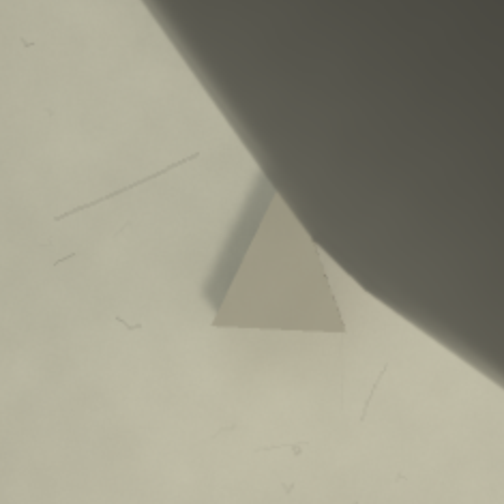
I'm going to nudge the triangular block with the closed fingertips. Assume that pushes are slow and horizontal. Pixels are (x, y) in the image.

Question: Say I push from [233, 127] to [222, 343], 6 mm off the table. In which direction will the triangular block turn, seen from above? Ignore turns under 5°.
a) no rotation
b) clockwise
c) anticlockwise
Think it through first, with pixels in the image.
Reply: In the image, it goes mostly down.
The center of mass is at [283, 275].
The push's line passes left of the center of mass.
Pushing down, left of the center of mass, turns it counterclockwise.
Answer: c
